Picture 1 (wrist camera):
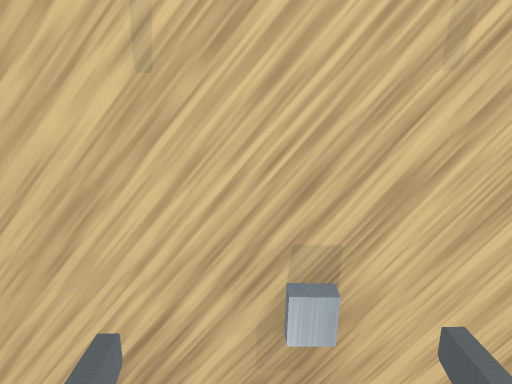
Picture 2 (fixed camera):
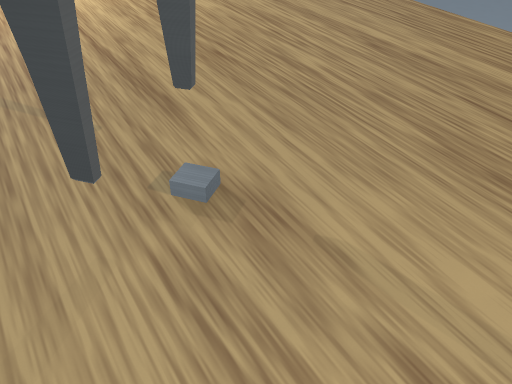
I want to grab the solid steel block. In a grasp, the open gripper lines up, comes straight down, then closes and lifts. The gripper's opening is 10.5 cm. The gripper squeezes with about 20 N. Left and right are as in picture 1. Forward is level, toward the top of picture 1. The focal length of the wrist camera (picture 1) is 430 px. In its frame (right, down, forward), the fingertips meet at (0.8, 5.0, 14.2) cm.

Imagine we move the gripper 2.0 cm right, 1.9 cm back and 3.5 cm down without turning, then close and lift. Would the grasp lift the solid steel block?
No.

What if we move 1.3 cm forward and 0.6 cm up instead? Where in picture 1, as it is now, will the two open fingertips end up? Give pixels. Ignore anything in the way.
(112, 324) and (455, 317)

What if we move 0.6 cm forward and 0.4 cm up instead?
(115, 340) and (447, 334)

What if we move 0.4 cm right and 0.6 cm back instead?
(135, 362) and (449, 356)

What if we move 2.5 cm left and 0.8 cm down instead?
(54, 333) and (359, 327)

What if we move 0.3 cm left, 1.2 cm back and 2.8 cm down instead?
(134, 325) and (397, 320)
